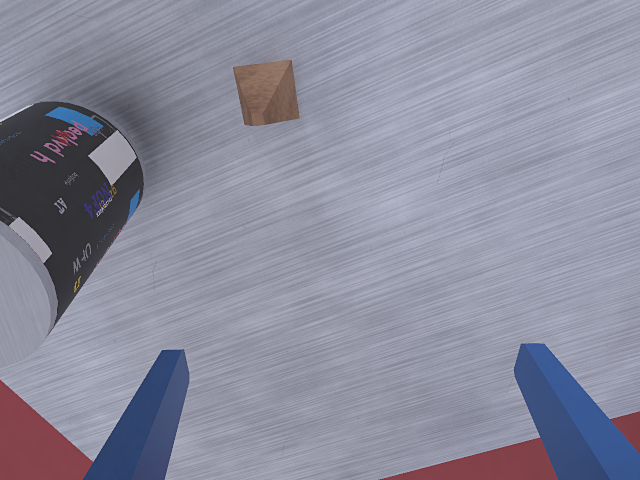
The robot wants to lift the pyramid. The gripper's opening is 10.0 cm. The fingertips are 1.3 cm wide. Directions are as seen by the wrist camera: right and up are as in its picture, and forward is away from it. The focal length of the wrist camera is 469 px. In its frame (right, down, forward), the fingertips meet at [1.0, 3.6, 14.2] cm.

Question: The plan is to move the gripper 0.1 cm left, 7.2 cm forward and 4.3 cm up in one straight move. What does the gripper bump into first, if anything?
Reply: Nothing

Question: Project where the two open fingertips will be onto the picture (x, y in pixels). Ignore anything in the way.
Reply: [229, 226] and [448, 223]

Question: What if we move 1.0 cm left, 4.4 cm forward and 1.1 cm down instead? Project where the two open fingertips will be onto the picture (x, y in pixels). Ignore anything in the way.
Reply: [193, 360] and [444, 356]

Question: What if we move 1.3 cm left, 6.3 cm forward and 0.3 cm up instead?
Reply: [199, 317] and [427, 313]

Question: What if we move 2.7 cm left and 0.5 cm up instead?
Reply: [98, 346] and [429, 340]

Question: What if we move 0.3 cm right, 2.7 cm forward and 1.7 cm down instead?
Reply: [217, 391] and [495, 386]
